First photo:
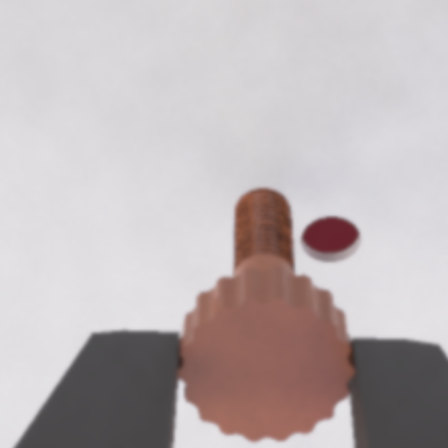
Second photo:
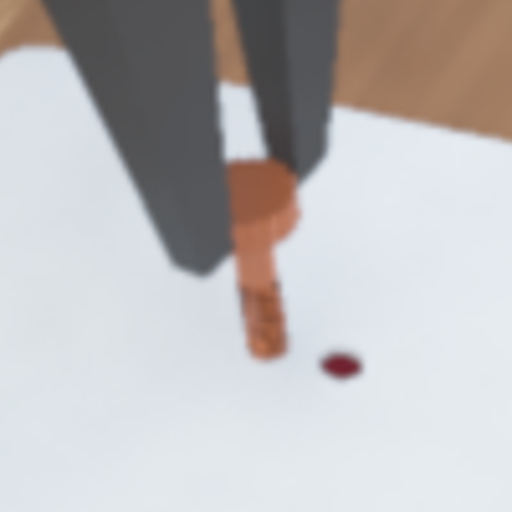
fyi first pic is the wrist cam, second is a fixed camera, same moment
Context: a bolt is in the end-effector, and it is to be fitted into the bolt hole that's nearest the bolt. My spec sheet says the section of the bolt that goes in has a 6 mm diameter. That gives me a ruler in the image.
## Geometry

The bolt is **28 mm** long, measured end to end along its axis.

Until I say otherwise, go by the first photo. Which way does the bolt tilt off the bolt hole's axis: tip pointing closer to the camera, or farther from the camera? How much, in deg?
10° farther
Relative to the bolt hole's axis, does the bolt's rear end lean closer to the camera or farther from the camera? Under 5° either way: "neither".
Closer
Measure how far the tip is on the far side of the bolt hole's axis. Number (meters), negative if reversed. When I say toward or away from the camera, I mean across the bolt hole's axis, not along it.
-0.008
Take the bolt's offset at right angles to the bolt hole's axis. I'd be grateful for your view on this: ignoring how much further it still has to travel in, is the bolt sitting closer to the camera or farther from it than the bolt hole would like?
closer
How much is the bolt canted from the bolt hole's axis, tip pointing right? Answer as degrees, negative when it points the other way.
-1
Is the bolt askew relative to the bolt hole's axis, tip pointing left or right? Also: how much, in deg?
1° left
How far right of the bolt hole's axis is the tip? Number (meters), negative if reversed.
-0.007
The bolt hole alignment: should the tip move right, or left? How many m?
0.007 m right
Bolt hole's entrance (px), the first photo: [330, 239]
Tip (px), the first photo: [263, 212]
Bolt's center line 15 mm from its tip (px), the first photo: [264, 290]
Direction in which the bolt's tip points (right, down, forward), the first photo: [-0.01, -0.53, 0.85]
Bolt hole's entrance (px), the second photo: [341, 363]
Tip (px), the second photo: [268, 349]
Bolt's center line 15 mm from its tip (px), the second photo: [255, 265]
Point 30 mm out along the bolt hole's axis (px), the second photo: [351, 211]
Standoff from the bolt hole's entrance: 0.005 m
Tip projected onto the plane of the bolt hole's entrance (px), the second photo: [267, 372]
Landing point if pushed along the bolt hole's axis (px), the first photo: [263, 183]
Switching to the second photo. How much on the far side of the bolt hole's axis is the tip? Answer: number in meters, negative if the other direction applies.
-0.002
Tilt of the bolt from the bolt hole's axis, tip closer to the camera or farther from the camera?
Closer
